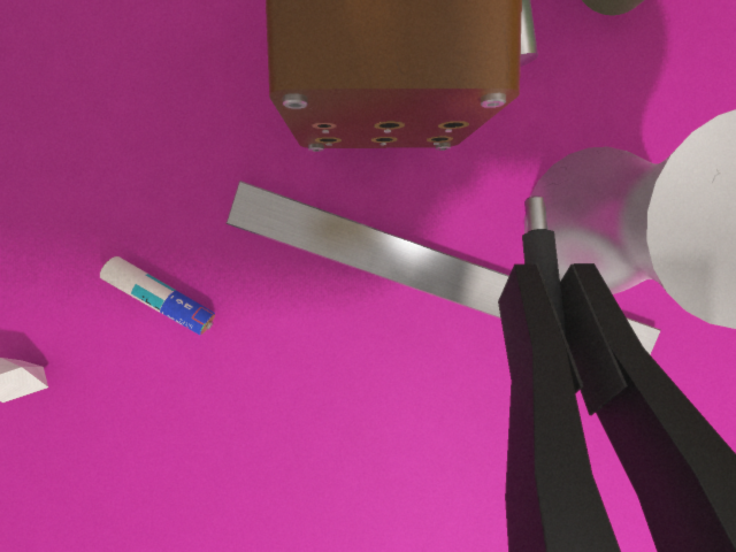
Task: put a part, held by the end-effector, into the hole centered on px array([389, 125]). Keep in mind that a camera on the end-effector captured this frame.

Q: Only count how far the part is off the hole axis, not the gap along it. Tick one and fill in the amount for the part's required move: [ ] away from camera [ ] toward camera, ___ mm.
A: Toward camera, 12.1 mm

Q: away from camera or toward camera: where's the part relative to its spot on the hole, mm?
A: away from camera, 12.1 mm

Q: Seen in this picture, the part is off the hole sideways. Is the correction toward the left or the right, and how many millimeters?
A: Toward the left, 40.3 mm

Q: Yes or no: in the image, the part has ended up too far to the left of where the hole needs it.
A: No

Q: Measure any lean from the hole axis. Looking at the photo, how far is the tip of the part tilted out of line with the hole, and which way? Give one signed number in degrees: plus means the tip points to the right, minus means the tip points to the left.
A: -4°

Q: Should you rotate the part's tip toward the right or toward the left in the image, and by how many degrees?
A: Toward the right, 4°

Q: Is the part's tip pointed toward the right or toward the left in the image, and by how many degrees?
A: Toward the left, 4°

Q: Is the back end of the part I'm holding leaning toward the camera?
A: Yes.

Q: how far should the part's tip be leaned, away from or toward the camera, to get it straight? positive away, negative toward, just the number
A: -17°

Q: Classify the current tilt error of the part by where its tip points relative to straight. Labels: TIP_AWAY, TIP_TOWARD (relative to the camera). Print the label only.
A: TIP_AWAY
